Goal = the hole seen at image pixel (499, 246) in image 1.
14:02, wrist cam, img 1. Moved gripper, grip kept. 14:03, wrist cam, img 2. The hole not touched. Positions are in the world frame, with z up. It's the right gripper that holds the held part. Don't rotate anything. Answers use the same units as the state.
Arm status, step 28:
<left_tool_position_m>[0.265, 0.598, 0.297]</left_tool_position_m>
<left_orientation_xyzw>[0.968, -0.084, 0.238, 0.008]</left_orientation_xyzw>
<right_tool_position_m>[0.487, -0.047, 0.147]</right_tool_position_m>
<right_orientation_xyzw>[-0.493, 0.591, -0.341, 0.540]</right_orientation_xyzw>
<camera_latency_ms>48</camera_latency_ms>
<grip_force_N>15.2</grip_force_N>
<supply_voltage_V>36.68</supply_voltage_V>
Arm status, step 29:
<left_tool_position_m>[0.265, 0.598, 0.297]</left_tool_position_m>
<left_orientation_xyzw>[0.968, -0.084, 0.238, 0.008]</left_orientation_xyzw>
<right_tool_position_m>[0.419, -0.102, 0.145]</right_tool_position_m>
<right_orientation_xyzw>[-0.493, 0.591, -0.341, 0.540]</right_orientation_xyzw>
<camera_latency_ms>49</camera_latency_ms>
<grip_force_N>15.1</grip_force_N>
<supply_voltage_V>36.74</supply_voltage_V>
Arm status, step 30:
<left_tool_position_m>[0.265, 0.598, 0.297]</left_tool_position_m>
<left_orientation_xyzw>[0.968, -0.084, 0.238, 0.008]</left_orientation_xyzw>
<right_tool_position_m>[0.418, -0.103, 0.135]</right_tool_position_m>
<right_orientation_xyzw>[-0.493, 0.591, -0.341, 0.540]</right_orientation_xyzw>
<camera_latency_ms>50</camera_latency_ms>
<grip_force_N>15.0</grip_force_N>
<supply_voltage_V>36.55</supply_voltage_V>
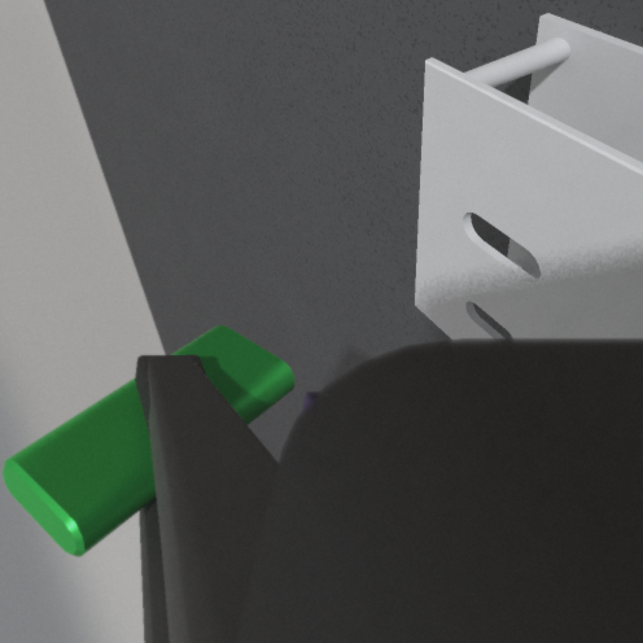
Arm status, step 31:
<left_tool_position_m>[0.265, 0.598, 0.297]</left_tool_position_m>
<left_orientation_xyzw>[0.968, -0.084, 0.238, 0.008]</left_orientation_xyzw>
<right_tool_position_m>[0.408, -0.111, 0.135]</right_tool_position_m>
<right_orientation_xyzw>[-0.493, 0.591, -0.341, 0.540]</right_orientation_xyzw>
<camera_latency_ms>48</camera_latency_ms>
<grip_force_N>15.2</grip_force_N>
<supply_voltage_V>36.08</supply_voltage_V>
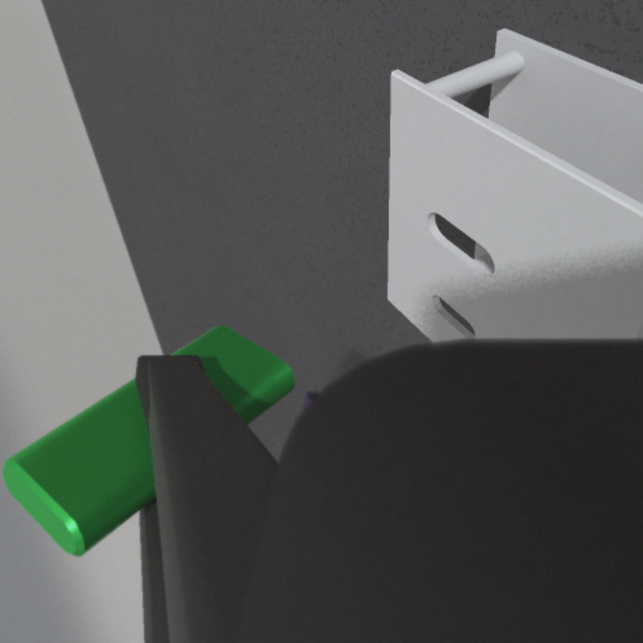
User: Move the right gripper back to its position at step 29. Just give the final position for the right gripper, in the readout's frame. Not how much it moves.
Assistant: [0.419, -0.102, 0.145]
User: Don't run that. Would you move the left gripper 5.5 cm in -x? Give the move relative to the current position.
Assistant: [-0.055, 0.000, 0.000]
